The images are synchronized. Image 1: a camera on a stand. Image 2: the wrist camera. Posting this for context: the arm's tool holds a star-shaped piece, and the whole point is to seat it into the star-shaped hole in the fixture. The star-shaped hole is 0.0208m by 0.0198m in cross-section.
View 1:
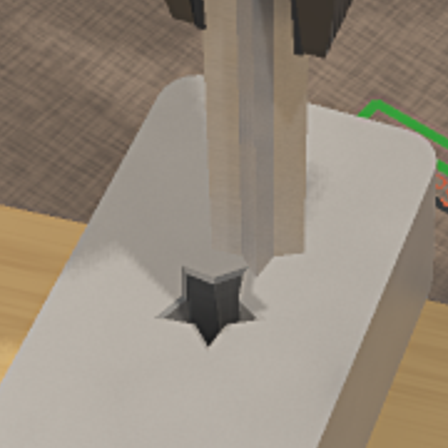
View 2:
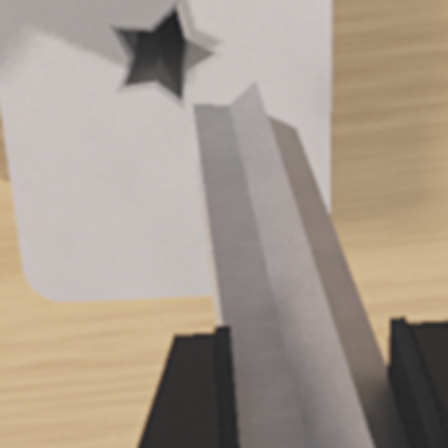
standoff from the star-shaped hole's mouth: 33.3 mm
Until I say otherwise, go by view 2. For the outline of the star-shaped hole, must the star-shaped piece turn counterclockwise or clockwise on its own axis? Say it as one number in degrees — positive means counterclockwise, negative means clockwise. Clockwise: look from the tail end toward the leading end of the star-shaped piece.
0
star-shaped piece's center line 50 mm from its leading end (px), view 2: (278, 290)
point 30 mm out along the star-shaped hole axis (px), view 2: (160, 116)
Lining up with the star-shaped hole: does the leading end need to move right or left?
left
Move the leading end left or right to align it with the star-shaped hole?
left
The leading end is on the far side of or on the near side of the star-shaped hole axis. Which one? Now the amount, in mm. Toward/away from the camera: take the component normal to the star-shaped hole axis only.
far side, 2.1 mm
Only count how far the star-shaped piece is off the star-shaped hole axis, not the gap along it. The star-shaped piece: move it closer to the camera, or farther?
Closer
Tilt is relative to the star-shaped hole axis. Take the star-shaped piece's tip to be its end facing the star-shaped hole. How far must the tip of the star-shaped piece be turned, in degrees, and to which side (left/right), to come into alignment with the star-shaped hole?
2 degrees, right
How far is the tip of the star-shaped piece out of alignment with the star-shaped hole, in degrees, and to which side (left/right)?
2 degrees, left
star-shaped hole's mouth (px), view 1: (211, 303)
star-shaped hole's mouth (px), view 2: (163, 57)
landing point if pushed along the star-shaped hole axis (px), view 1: (266, 328)
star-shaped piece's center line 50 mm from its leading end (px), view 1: (257, 80)
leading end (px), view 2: (239, 131)
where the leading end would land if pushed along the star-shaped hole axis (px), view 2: (230, 64)
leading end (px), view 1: (259, 238)
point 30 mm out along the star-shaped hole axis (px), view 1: (201, 223)
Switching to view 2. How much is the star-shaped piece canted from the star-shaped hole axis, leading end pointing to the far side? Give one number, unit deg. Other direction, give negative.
1
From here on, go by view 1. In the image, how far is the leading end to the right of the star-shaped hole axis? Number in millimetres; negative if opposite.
11.5
